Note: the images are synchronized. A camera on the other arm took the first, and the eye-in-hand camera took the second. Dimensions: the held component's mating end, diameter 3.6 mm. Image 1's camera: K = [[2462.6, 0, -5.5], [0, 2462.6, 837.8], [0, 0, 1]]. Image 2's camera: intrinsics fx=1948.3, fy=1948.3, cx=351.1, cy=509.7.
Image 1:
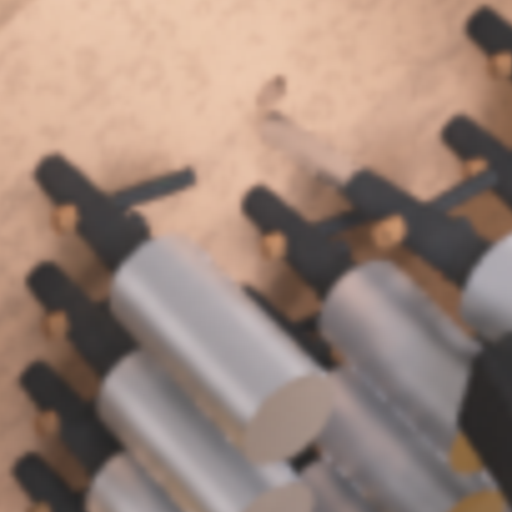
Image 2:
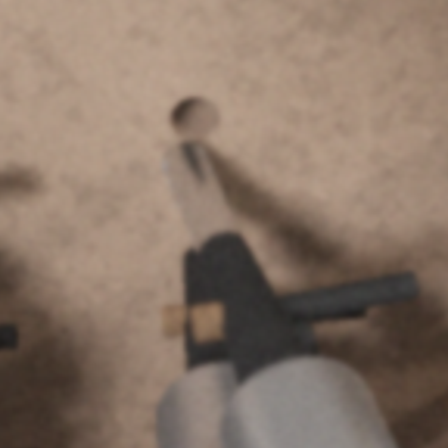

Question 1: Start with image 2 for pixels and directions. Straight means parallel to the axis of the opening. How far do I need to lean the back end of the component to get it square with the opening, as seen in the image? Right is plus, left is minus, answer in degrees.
-10°
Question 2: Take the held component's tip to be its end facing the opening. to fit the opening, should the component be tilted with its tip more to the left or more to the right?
right
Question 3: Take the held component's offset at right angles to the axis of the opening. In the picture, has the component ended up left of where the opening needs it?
Yes
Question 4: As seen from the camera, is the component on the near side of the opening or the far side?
far
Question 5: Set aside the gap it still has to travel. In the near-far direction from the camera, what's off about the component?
It's too far from the camera.
